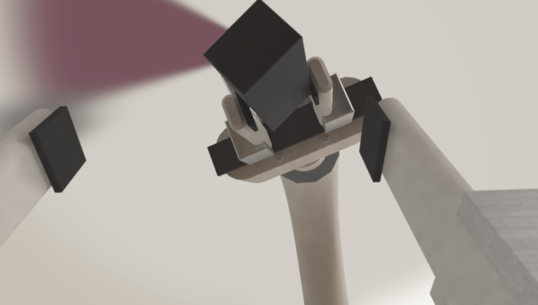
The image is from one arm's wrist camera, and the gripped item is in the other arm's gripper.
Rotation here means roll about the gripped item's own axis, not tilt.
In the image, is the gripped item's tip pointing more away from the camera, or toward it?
Toward
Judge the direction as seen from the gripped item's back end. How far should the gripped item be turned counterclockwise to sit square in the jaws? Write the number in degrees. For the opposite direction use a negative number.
22.2
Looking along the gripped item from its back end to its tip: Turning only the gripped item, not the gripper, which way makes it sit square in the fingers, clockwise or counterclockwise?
Counterclockwise
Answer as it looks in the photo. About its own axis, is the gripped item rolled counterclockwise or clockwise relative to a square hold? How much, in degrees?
Counterclockwise, 22.2 deg
